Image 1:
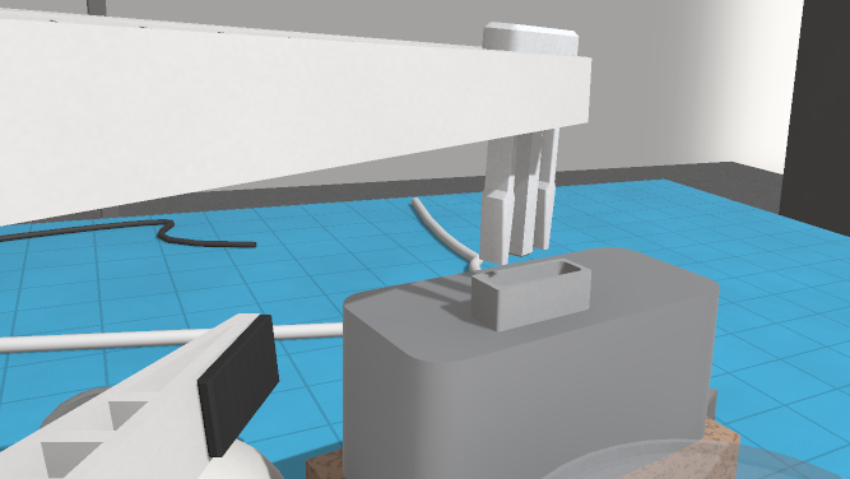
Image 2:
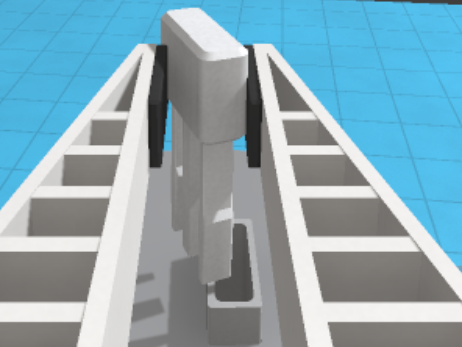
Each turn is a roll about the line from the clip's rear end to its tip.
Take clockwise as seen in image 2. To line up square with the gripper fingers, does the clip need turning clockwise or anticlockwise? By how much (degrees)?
clockwise, 22°
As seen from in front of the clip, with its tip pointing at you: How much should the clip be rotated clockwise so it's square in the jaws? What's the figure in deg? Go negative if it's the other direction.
-22
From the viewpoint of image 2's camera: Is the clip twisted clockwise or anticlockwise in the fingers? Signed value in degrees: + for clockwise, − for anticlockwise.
-22
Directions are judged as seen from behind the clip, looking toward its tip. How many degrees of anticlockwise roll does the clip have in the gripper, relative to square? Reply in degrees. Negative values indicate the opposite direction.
22
